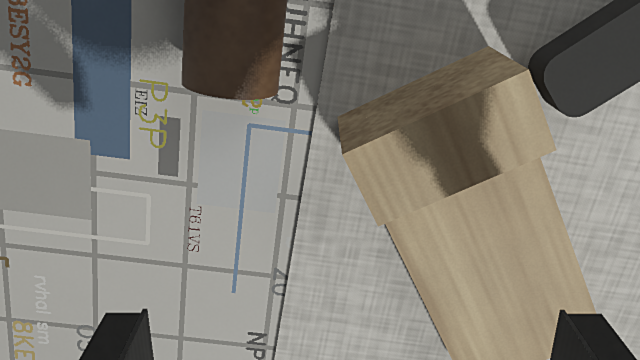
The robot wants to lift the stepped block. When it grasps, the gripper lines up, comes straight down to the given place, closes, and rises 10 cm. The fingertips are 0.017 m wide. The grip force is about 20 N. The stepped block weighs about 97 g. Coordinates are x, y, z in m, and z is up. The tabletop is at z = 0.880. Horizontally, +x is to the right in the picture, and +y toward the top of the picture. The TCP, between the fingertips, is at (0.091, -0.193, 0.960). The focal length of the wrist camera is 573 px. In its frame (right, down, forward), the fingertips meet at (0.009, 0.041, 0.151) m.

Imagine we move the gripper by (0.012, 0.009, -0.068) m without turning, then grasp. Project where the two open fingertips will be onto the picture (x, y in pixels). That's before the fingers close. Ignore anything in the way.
(232, 198) and (521, 200)

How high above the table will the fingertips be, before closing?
0.012 m

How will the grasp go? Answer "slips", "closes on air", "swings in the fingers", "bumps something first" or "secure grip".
bumps something first
